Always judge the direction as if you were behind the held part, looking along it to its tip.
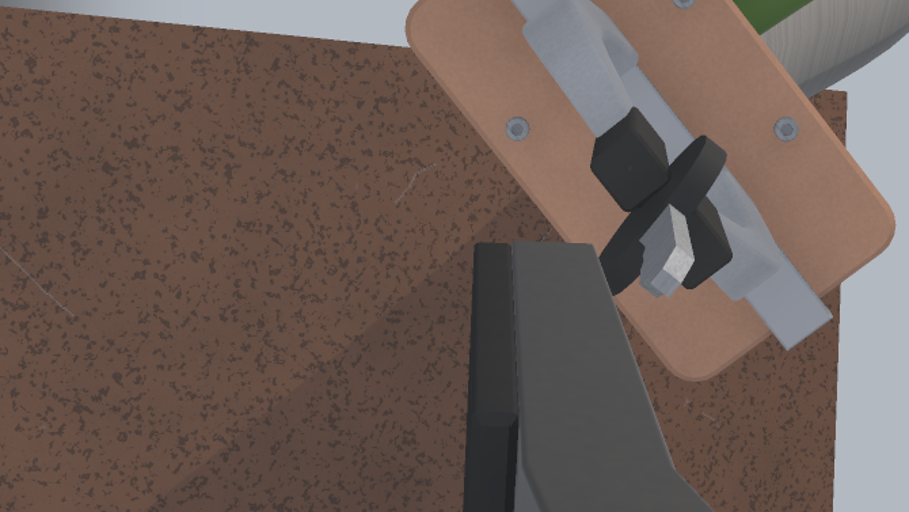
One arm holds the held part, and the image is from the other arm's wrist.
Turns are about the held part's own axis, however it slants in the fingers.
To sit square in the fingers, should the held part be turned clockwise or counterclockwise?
counterclockwise
